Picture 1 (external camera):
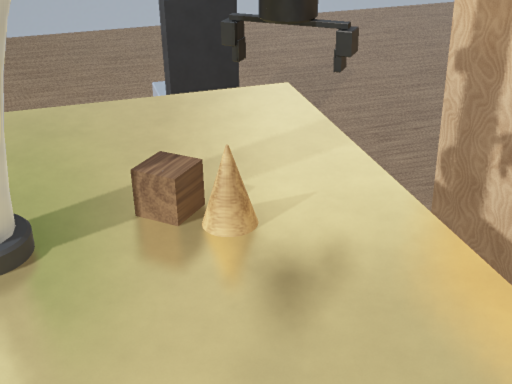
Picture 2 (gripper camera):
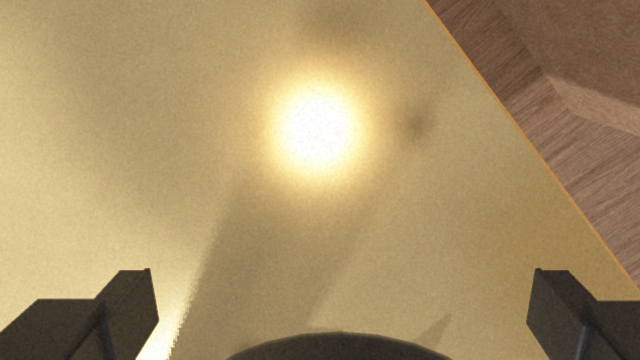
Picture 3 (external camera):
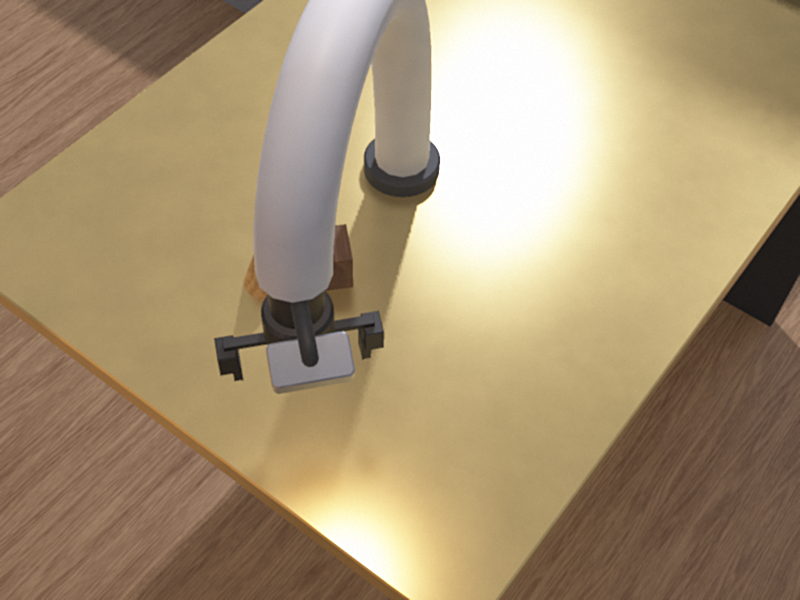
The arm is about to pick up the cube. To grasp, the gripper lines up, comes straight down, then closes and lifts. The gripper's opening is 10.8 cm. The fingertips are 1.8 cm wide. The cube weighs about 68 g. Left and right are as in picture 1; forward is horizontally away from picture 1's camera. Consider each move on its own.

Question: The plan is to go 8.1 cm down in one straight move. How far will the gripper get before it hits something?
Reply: All the way

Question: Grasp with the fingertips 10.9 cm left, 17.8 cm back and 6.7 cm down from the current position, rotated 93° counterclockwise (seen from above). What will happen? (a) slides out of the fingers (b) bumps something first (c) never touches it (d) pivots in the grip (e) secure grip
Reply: b
